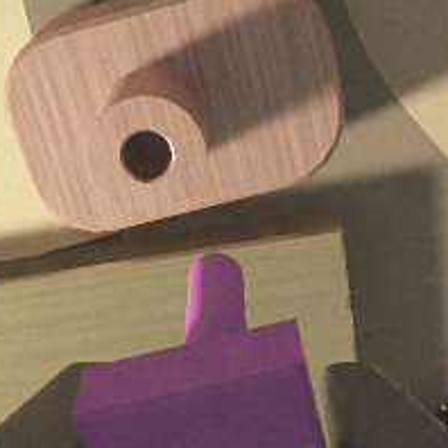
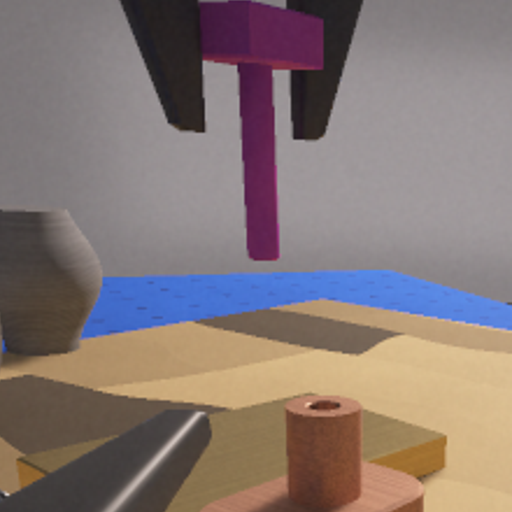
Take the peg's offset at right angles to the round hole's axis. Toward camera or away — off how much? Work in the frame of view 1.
4.0 mm away from the camera.
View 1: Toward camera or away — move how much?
4.0 mm toward the camera.
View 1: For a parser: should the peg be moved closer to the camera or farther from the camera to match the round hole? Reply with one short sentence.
It should be moved closer to the camera.
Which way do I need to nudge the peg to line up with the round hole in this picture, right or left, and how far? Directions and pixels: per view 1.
Left, 9.5 mm
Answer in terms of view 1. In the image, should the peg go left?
Yes
